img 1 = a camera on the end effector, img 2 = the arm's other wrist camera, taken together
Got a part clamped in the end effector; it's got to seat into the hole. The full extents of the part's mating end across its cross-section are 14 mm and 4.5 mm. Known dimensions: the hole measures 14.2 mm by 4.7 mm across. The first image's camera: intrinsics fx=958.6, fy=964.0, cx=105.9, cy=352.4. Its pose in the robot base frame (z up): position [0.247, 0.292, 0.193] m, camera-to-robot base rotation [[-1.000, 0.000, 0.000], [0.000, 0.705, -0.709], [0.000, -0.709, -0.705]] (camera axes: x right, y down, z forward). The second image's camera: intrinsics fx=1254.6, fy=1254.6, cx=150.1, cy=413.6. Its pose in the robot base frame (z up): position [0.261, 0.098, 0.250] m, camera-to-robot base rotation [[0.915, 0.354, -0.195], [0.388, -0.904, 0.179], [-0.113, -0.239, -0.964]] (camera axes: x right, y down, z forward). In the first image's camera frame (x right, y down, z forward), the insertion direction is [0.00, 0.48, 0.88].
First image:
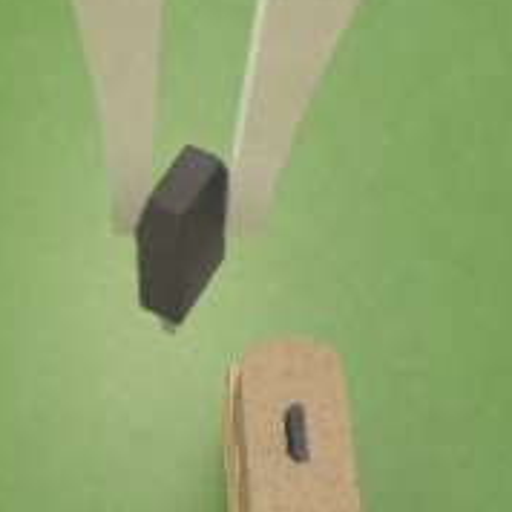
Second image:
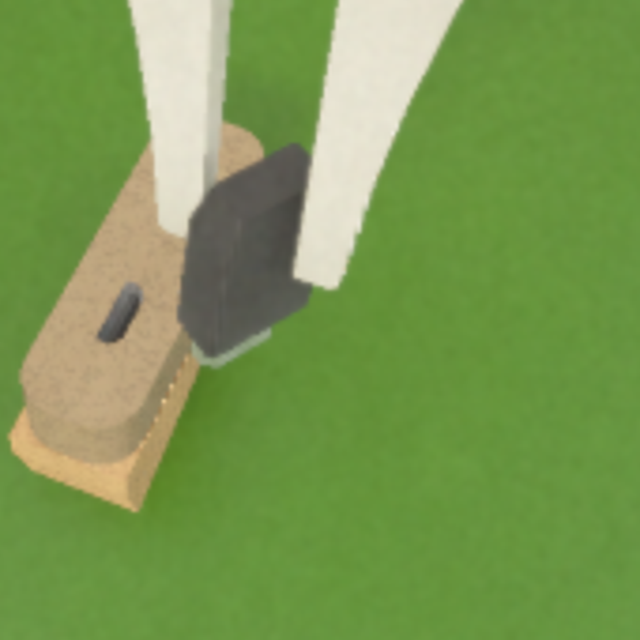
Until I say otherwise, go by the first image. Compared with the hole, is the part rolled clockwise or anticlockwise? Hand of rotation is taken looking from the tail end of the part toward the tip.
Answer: Clockwise
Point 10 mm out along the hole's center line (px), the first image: [303, 413]
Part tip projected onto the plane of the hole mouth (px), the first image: [172, 372]
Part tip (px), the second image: [235, 342]
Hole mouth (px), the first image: [295, 433]
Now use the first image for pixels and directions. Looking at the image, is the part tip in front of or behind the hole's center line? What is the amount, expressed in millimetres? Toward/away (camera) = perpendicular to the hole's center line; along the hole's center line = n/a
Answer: Behind, 7 mm
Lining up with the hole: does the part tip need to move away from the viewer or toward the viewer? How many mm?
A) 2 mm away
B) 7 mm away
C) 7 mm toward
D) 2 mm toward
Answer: C
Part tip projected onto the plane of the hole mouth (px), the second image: [225, 430]
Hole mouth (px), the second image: [122, 313]
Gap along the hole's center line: 29 mm
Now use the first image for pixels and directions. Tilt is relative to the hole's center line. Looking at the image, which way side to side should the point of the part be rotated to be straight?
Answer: Left
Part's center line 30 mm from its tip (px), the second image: [260, 227]
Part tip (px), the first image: [181, 305]
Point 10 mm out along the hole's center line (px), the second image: [121, 282]
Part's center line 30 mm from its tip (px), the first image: [183, 214]
